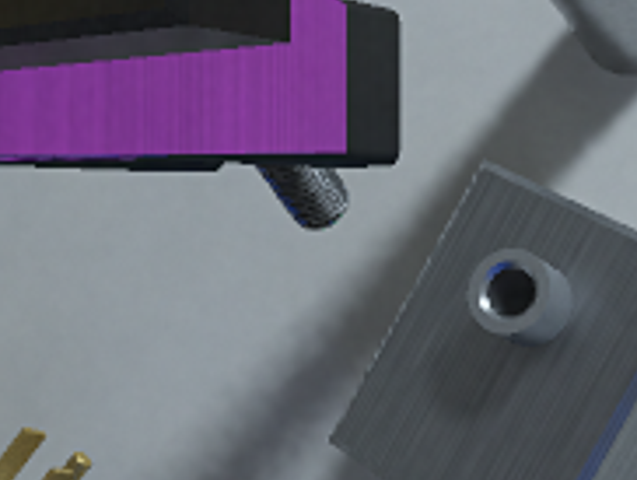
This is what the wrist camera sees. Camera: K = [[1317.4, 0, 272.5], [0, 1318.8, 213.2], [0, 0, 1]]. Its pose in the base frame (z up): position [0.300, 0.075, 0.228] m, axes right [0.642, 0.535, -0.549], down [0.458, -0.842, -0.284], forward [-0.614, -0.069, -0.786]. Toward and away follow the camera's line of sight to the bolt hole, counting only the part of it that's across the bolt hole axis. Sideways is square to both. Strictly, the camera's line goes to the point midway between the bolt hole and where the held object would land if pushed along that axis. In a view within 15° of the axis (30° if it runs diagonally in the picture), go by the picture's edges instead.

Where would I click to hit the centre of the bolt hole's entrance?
[508, 290]
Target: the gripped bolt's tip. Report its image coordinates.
[320, 204]
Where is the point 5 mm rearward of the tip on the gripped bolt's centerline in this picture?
[307, 184]
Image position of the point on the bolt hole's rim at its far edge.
[488, 279]
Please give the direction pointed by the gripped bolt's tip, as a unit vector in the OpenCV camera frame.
[0.36, 0.49, 0.80]
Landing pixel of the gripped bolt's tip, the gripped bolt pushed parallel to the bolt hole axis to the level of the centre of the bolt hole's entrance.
[519, 315]
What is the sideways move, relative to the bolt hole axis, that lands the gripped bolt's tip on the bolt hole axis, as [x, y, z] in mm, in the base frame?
[-4.1, 2.3, 0.0]
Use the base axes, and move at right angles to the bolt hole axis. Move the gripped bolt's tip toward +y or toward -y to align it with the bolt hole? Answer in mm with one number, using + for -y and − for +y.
-2
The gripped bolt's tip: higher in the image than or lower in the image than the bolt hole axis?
Lower
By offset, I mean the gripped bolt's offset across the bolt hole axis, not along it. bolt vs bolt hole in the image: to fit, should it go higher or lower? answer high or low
high
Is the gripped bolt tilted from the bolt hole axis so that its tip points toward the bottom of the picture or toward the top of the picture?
Down
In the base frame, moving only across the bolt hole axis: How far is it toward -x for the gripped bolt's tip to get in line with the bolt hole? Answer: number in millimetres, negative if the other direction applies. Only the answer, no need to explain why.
4
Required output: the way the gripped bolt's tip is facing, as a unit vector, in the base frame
[-0.04, -0.27, -0.96]
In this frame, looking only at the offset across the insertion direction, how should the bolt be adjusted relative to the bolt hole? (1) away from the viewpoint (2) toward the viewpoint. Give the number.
1
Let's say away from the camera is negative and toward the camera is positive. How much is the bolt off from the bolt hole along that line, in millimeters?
+4 mm
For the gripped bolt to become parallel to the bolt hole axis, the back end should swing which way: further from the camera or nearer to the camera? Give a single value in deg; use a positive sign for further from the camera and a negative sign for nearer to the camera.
3
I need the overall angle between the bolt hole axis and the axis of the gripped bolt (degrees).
16°
